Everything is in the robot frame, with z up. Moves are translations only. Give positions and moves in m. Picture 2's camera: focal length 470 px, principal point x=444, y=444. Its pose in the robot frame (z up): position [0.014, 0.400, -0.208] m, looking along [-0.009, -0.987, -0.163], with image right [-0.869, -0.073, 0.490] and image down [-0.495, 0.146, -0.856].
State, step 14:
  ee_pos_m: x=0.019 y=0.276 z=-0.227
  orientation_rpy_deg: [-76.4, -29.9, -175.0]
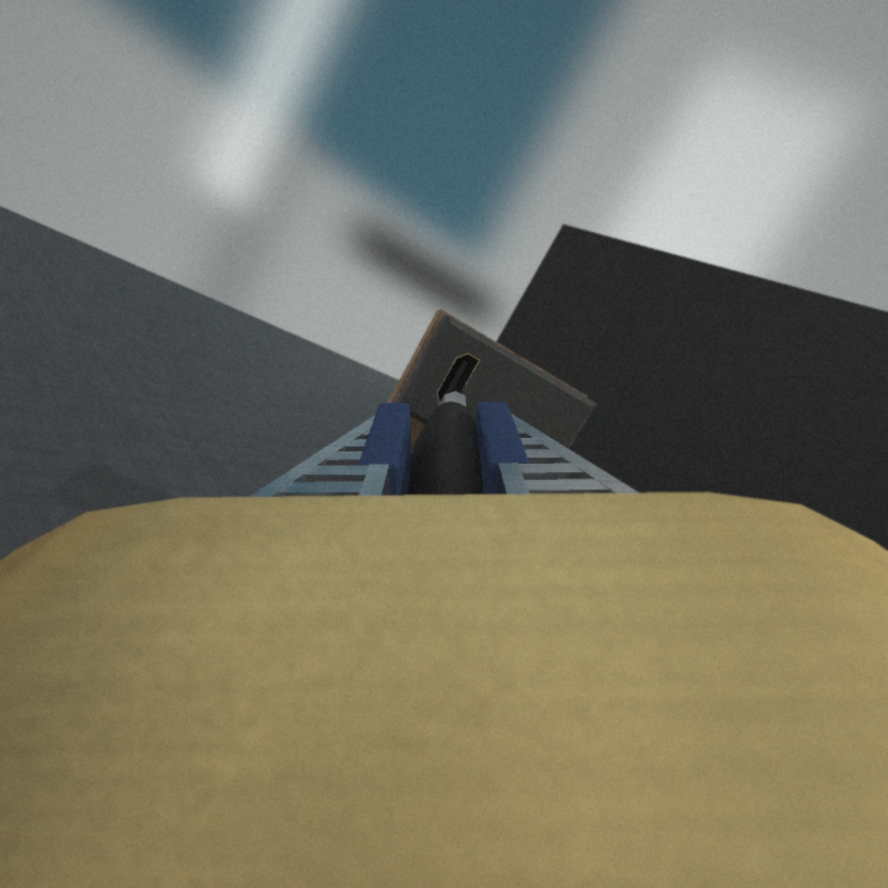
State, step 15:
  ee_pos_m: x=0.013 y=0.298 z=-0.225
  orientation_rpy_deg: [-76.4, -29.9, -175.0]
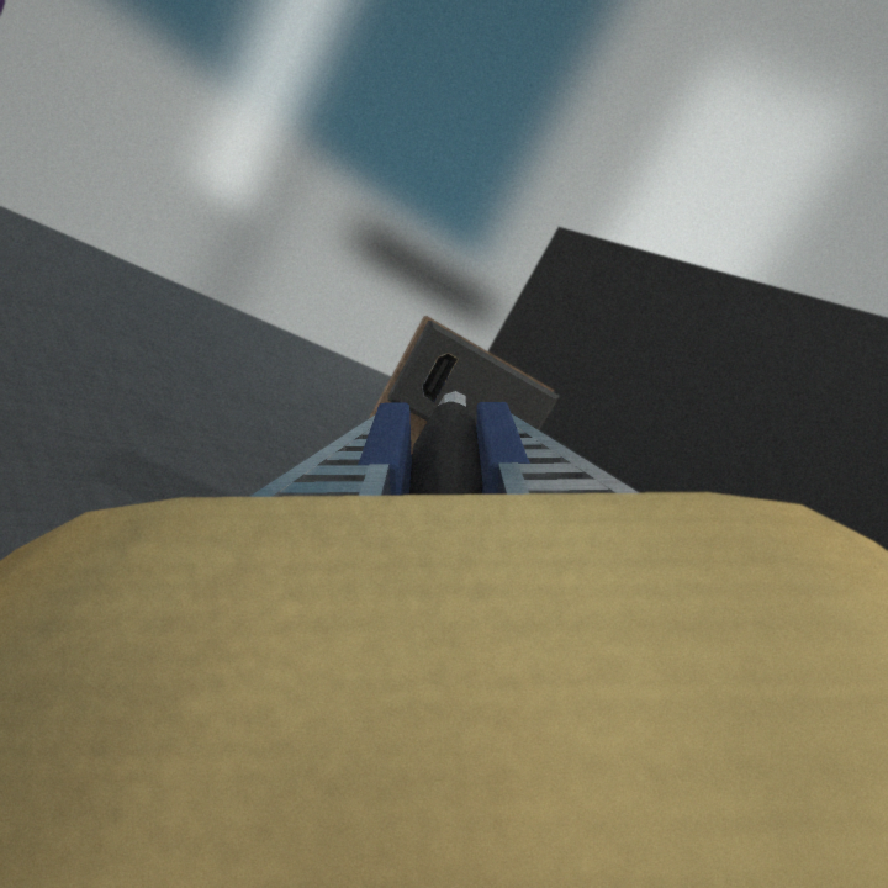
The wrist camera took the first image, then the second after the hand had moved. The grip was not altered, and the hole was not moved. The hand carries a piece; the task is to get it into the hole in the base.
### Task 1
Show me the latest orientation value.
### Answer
[-76.4, -29.9, -175.0]

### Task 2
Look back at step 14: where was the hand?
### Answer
x=0.019 y=0.276 z=-0.227
